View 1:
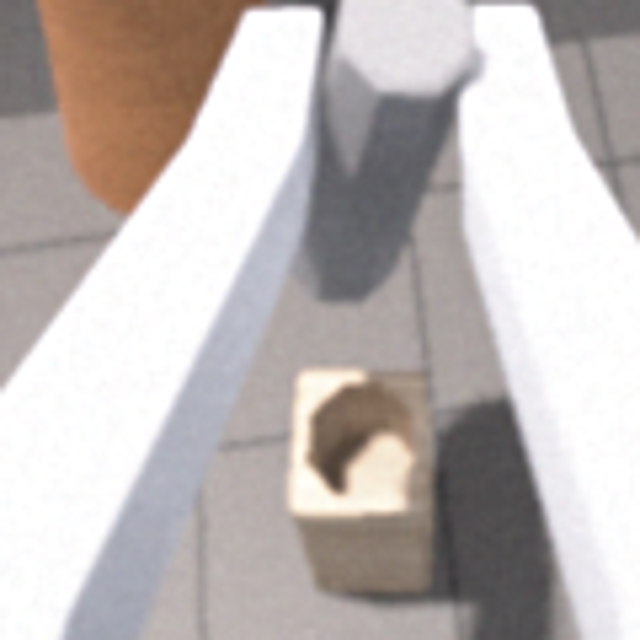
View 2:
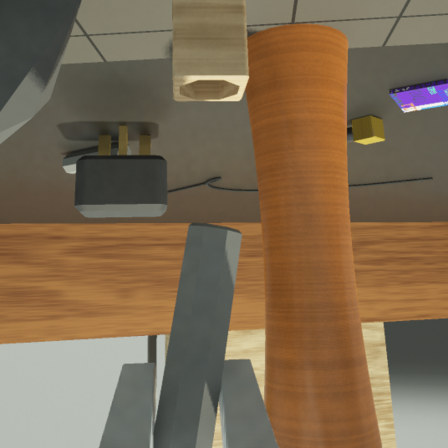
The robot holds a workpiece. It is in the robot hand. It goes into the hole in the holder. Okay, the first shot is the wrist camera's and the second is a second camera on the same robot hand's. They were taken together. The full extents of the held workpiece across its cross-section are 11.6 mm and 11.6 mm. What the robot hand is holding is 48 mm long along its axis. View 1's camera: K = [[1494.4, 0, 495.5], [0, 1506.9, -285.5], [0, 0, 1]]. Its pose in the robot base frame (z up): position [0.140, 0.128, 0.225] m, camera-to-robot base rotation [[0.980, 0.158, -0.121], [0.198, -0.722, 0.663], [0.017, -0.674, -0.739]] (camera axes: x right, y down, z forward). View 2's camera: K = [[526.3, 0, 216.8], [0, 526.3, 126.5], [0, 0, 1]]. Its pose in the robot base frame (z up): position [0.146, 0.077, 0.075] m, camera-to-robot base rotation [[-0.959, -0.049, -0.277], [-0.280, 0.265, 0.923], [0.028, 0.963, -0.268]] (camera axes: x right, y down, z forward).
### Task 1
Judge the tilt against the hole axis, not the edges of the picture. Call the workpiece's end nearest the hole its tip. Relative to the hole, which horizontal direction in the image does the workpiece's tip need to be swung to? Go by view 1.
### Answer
Right

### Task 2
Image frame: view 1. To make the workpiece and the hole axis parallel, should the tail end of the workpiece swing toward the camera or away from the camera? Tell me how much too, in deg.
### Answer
3 degrees away

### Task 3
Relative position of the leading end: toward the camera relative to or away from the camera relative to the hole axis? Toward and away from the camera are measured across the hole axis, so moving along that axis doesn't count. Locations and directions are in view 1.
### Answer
away

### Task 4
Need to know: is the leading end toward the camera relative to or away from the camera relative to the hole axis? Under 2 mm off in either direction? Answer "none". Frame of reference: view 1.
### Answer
away
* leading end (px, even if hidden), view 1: (340, 251)
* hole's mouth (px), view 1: (360, 438)
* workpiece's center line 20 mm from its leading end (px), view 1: (365, 171)
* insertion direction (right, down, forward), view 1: [-0.02, 0.67, 0.74]
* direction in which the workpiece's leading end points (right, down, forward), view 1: [-0.20, 0.65, 0.73]
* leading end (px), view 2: (215, 227)
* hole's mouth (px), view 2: (209, 90)
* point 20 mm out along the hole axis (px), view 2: (211, 182)
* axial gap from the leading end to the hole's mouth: 28.2 mm
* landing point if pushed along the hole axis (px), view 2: (212, 105)
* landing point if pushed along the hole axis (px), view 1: (353, 346)

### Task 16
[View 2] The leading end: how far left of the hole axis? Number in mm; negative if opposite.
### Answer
-0.5
